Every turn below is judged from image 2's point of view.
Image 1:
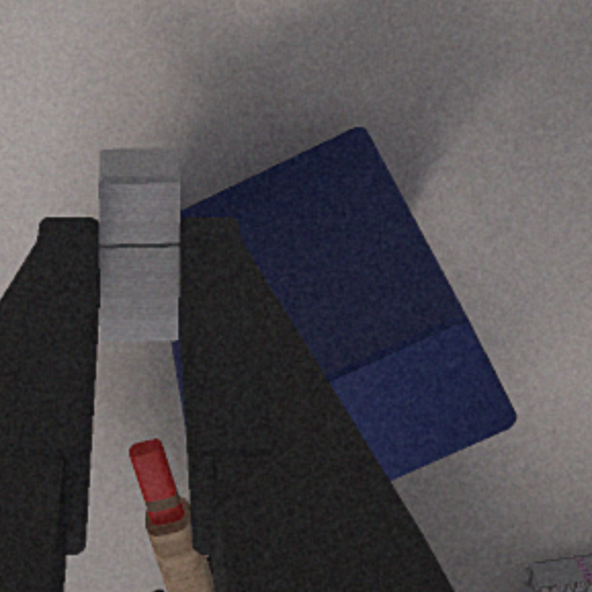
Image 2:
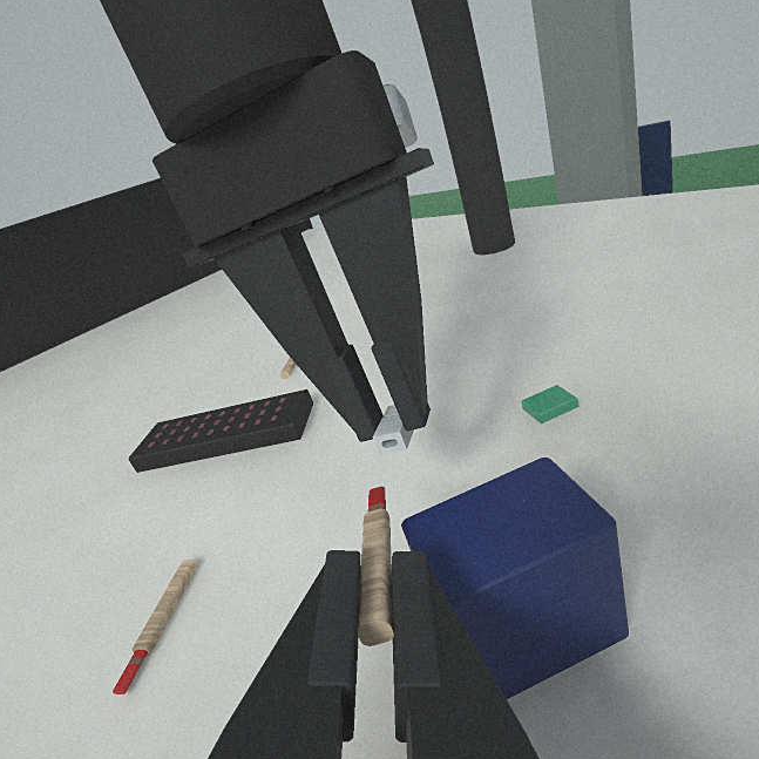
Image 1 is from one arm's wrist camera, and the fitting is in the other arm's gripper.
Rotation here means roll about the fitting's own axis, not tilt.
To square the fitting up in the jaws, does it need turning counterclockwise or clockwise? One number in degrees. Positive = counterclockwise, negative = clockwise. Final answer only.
-20

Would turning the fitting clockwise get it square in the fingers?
Yes
